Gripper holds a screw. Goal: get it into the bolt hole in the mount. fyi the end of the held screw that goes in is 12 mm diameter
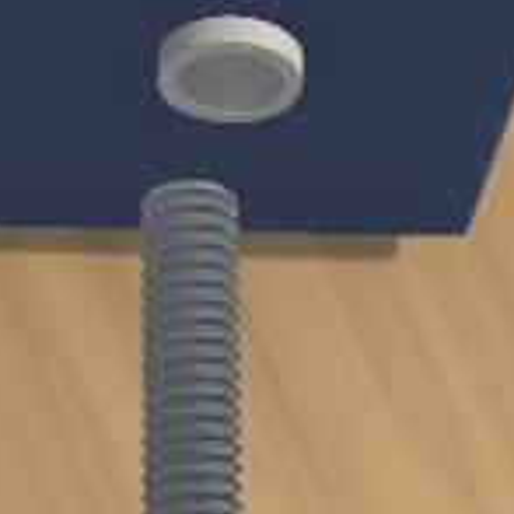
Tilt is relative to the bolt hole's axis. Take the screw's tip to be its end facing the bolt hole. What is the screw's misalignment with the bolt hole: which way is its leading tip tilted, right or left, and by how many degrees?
Left, 1.9 degrees
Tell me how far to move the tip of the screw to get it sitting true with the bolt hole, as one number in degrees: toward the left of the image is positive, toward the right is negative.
-1.9°
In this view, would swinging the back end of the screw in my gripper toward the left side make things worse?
No
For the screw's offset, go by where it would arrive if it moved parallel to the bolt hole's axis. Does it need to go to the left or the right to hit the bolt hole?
right
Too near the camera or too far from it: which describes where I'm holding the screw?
Too far from it.
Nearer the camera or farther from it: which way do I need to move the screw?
Nearer the camera.
